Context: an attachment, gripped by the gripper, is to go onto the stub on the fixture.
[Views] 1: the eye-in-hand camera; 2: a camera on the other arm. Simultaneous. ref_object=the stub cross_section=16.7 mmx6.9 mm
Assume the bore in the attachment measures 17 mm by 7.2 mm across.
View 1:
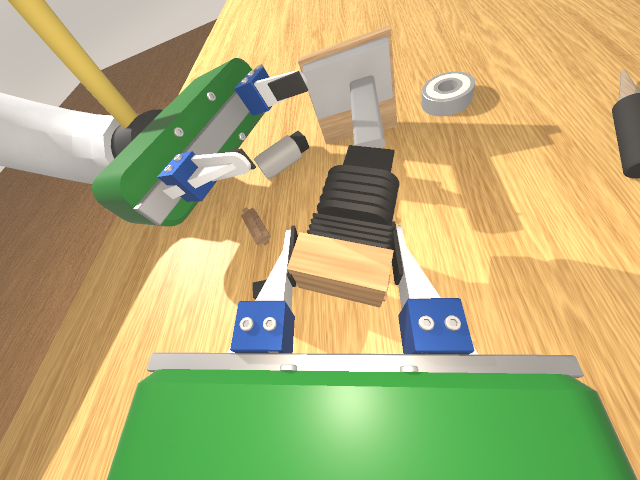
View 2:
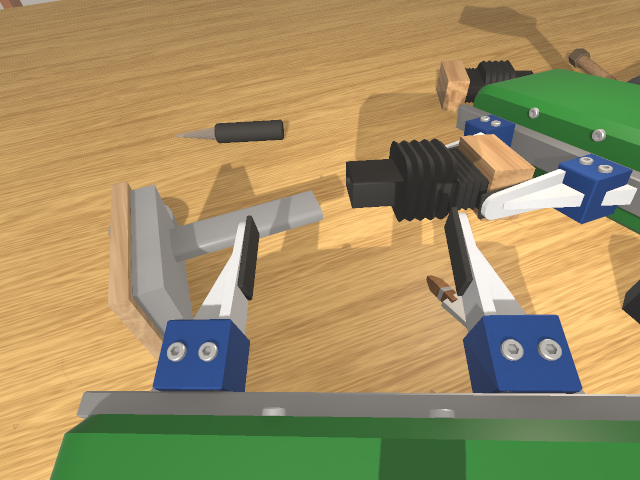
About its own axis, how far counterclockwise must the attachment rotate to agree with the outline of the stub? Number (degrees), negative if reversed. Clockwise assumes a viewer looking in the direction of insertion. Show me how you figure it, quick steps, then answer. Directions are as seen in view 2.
Across its leading end, its midline runs from x=348, y=196 to x=349, y=171
Matched to the stub, that would run from x=348, y=194 to x=349, y=173
So it's rolled about 11° clockwise
Final answer: 11
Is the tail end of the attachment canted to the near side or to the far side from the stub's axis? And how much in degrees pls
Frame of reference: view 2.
11° to the near side
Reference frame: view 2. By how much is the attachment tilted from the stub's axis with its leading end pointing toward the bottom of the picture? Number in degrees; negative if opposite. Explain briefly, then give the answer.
Leading end at x=348, y=184
50 mm back along its center line: x=459, y=177
If it were straight, that would be at x=447, y=157
The difference has a component of 22.8 px toward the bottom of the picture
At about 2.19 px/mm, that's 22.8 / 2.19 = 10.4 mm
Its tail end leans asin(10.4 / 50) = 12° that way, so its leading end points toward the top of the picture
Final answer: -12
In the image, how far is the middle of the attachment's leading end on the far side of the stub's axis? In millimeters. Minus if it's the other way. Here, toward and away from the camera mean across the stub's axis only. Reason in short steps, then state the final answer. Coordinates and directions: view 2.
View 2: leading end at x=348, y=184, stub at x=316, y=204
View 1: leading end at x=370, y=156, stub at x=369, y=146
Let g be the gap along the axis, d the offset away from view 2's camera, and s the offset downward in view 2
s ≈ -5.0 mm
In view 2 it looks 16.4 mm out along the axis: 0.98 g - 0.22 d = 16.4
In view 1 it looks -0.1 mm across the axis (right is positive): 0.76 d - 0.65 s = -0.1
Solving: g = 15.7 mm, d = -4.4 mm
Final answer: -4.4
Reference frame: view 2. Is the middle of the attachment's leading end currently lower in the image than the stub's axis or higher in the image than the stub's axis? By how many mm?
5.0 mm higher
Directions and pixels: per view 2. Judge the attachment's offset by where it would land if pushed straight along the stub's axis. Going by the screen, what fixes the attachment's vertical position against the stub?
Bring it lower
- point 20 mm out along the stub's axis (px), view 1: x=372, y=172
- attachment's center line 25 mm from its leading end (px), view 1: x=360, y=196
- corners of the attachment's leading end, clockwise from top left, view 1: x=348, y=144, x=395, y=149, x=391, y=167, x=349, y=162
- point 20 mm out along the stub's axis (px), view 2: x=357, y=193
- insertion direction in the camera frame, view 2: [-0.94, 0.28, -0.18]
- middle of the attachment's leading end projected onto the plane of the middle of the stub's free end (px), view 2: x=315, y=193
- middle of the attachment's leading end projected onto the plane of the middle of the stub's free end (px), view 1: x=368, y=135
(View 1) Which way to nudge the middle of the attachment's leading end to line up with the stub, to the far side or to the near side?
far side
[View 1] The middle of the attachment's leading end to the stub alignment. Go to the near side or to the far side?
far side
